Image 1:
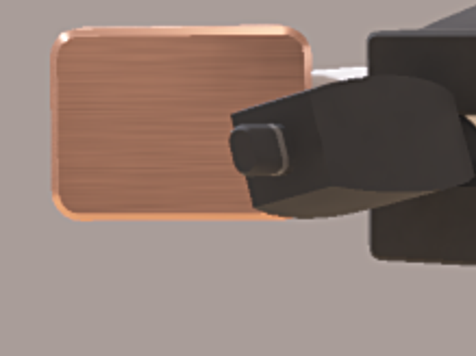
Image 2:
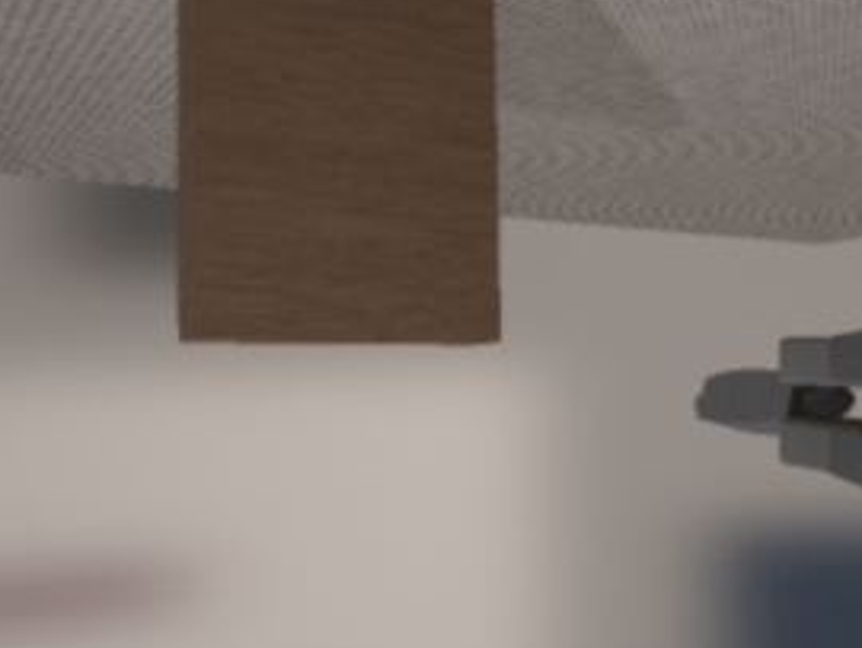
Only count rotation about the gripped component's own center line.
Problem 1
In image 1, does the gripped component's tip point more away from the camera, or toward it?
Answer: Toward
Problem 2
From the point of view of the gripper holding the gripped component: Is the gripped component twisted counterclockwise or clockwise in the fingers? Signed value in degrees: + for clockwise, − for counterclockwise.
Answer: 16.3
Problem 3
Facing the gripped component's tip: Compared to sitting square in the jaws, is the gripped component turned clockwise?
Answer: No
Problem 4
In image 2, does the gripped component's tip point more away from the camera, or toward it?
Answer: Away
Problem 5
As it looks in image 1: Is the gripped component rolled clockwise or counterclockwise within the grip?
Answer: Counterclockwise
